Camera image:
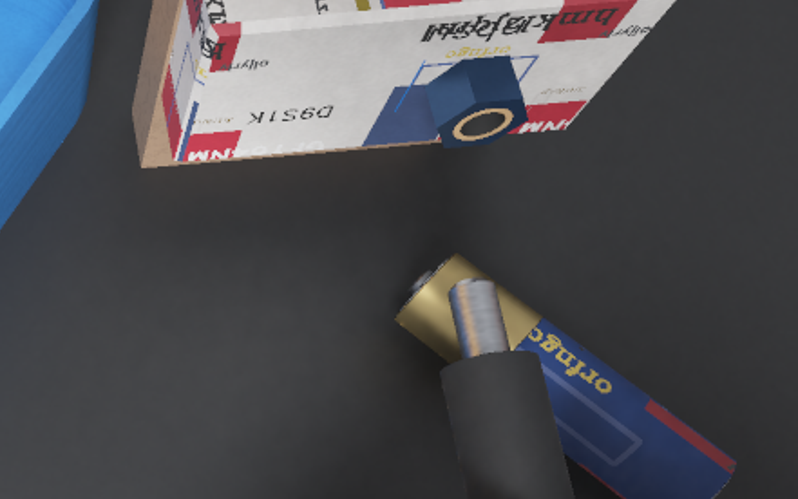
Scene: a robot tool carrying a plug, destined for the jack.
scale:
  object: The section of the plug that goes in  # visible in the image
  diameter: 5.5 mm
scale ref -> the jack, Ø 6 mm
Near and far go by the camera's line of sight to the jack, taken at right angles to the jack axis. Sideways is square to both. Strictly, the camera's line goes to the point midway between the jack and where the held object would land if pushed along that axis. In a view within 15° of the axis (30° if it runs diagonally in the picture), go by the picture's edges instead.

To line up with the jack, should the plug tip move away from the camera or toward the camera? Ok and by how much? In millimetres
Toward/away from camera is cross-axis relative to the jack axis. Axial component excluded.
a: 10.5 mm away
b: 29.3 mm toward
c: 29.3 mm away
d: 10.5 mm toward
a
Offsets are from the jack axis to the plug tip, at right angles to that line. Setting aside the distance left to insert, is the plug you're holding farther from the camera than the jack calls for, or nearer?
Nearer
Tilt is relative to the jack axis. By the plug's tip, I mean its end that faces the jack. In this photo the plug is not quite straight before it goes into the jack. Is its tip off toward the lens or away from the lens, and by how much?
Toward the lens, 2.5°
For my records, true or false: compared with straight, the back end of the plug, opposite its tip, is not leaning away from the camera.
False
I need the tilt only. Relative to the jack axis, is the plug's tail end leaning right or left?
left
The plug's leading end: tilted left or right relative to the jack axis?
right
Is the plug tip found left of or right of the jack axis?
left
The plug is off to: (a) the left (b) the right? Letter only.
a
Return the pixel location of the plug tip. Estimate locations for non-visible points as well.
[469, 283]
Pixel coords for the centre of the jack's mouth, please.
[482, 124]
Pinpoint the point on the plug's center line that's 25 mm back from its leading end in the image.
[514, 476]
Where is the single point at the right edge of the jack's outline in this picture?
[505, 116]
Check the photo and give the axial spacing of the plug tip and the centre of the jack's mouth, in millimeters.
27.0 mm
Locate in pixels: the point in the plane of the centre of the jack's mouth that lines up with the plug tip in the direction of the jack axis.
[419, 106]
